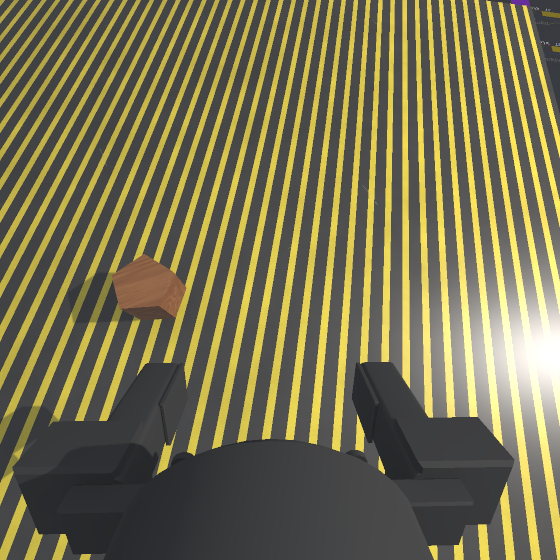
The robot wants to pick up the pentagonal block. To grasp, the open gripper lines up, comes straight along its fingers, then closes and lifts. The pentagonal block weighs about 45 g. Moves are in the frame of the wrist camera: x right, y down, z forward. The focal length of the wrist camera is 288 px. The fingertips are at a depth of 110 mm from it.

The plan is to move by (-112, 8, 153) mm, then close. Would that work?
No

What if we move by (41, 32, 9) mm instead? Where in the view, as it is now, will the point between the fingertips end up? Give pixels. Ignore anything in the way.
(369, 451)

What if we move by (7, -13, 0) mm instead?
(289, 347)

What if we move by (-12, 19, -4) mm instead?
(238, 435)

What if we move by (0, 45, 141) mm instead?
(275, 375)

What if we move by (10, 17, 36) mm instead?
(292, 389)

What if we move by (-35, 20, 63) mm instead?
(216, 377)

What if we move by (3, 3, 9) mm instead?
(277, 380)

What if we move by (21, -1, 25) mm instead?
(316, 359)
